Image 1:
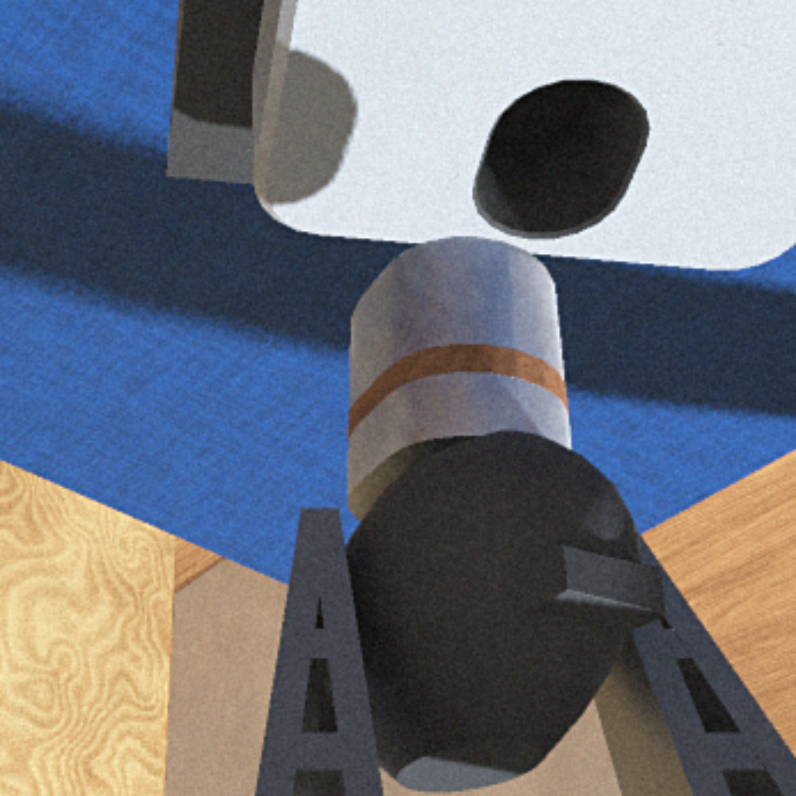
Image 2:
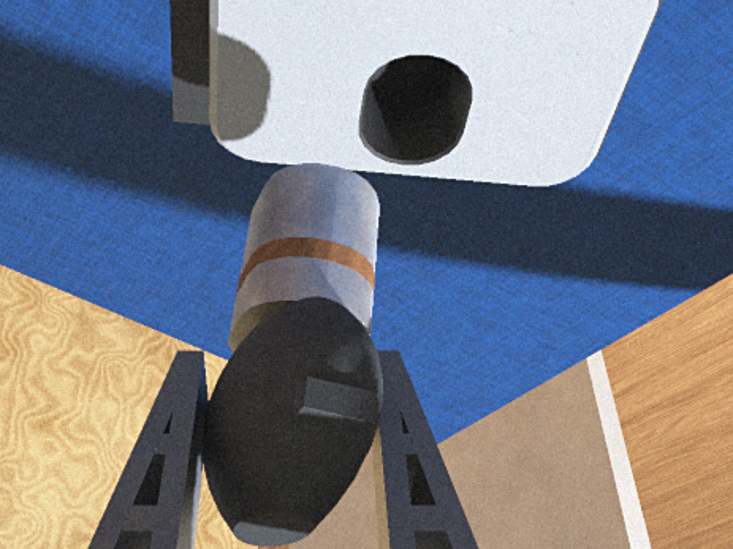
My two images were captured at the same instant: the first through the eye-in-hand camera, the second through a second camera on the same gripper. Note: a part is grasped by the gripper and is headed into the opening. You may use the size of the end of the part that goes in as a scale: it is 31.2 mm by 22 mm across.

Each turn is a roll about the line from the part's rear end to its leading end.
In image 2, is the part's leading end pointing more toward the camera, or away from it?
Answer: away
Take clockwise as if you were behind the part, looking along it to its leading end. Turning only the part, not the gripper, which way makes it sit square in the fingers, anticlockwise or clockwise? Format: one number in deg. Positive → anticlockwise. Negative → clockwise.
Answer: +17
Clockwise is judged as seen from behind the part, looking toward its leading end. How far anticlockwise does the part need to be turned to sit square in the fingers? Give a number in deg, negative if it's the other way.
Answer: +17
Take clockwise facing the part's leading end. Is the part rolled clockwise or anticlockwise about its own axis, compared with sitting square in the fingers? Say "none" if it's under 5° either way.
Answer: anticlockwise
